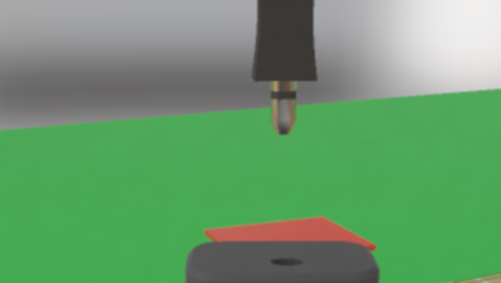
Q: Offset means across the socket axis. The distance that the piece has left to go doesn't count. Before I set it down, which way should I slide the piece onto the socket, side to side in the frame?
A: Right
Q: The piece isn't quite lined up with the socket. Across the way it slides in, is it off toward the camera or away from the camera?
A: away
